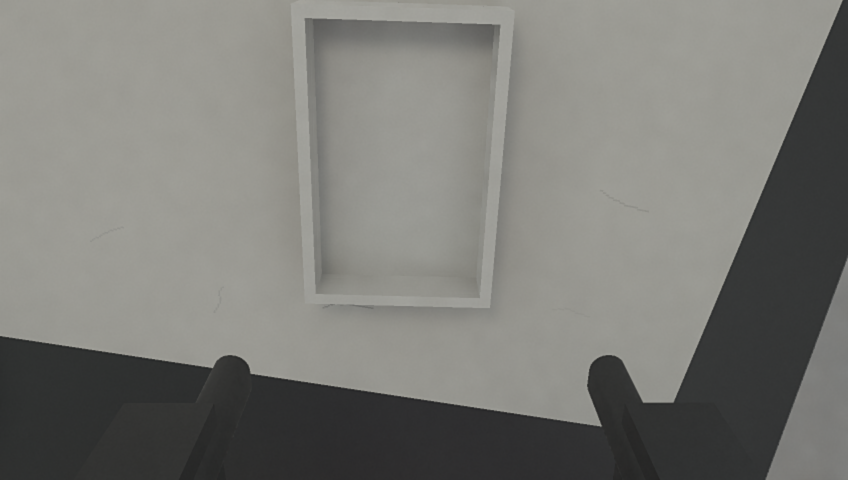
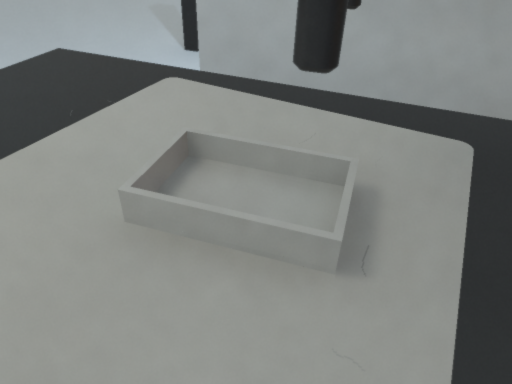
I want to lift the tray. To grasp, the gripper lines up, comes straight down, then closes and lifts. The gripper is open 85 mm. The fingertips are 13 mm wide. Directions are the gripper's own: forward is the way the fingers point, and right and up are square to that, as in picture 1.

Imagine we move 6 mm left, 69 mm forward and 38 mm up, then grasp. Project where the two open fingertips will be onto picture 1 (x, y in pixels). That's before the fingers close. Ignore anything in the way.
[271, 152] and [530, 153]

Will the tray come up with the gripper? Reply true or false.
false

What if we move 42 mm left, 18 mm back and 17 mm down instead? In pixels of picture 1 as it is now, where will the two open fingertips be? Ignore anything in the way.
[65, 474] and [420, 474]

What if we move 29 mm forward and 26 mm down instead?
[283, 386] and [555, 386]

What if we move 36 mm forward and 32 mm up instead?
[271, 203] and [568, 204]

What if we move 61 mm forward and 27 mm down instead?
[300, 335] and [538, 335]
